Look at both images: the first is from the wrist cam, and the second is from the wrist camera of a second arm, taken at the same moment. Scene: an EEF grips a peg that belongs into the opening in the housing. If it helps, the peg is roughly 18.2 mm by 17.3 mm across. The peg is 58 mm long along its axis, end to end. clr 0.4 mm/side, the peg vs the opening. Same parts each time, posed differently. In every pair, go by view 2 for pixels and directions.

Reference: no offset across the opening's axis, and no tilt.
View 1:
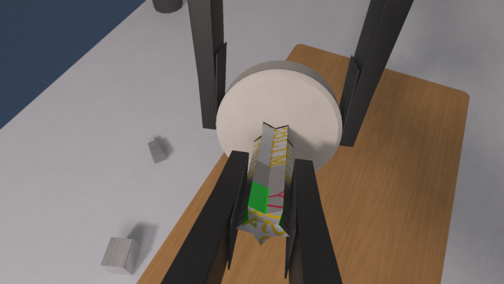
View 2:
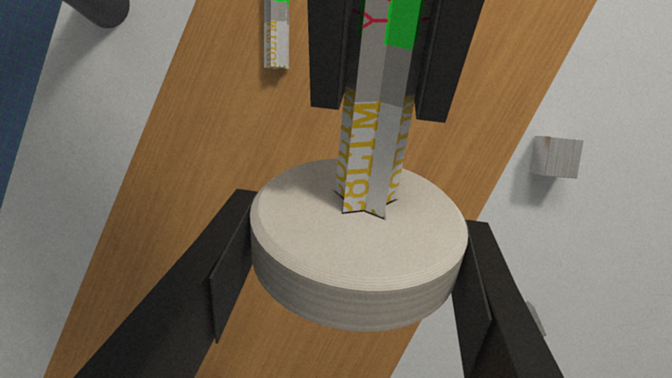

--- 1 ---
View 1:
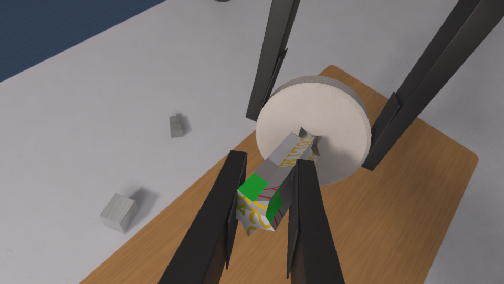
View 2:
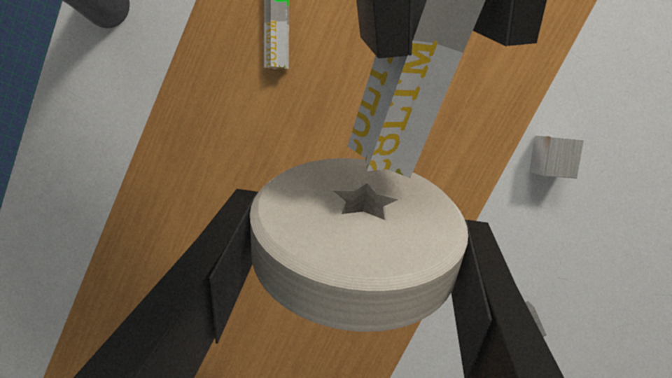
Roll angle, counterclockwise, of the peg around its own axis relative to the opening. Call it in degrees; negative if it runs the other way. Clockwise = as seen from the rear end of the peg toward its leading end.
+14

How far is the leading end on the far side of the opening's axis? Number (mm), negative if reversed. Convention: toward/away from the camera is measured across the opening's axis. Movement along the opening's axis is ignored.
-5.2

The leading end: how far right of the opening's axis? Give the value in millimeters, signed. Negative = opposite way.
+3.1
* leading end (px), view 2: [382, 158]
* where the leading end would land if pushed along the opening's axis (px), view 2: [374, 211]
